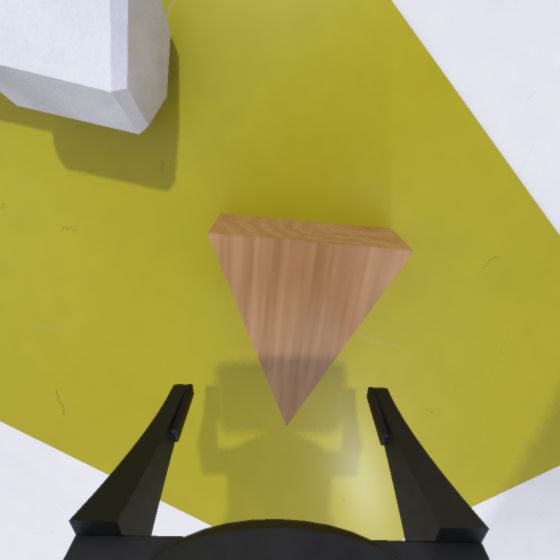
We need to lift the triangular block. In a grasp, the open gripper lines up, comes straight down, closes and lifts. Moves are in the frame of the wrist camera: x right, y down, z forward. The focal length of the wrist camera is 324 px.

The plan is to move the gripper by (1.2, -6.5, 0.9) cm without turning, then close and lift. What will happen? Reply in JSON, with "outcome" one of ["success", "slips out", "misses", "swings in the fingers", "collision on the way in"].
{"outcome": "collision on the way in"}
